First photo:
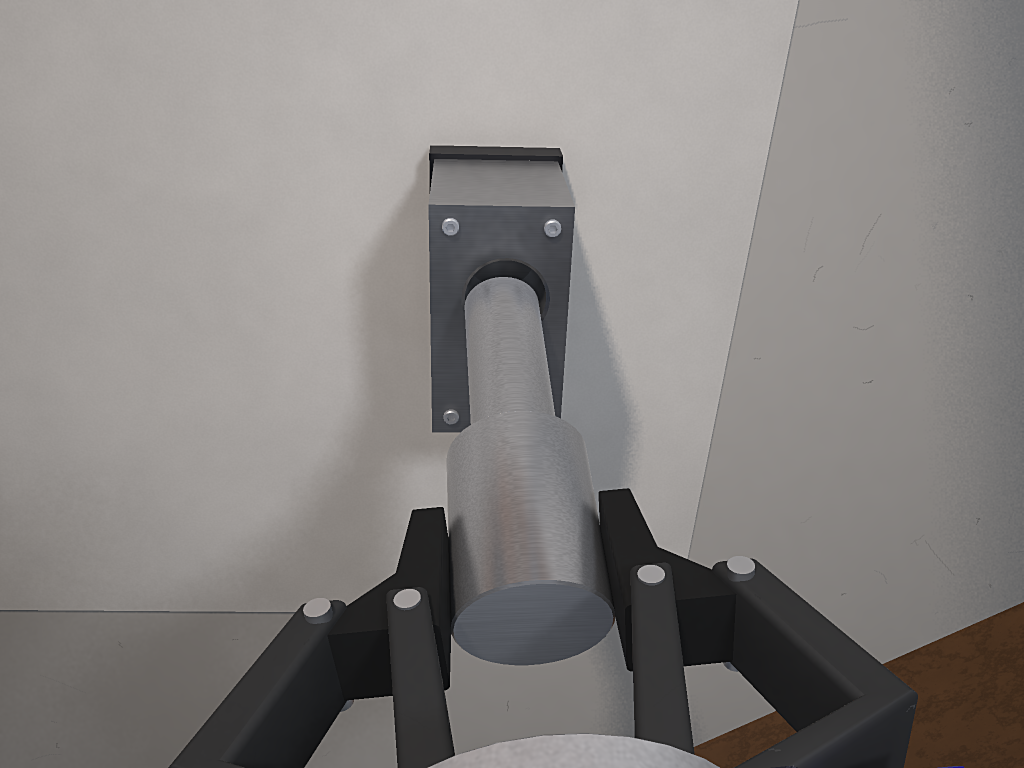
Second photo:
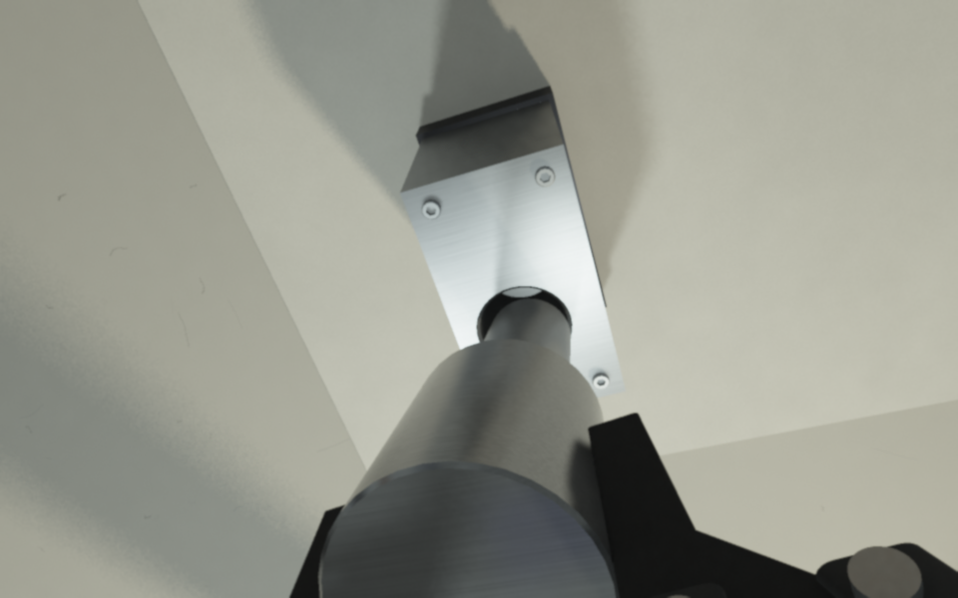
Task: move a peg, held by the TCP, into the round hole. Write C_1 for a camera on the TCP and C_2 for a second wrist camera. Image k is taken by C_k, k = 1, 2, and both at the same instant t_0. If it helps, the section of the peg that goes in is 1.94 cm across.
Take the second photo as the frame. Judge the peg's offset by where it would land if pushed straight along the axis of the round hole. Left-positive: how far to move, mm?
1 mm
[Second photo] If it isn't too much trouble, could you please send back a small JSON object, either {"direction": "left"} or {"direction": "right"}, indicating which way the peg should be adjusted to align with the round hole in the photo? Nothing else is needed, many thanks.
{"direction": "left"}
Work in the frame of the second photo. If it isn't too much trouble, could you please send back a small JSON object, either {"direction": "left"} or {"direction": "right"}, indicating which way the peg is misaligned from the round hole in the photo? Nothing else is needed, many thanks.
{"direction": "right"}
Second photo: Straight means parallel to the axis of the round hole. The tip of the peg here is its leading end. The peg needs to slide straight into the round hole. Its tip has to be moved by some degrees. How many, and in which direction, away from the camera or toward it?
16 degrees, toward the camera.
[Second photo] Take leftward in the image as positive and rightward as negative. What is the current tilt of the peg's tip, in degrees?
-5°
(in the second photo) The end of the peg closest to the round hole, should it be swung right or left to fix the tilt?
It should be swung left.
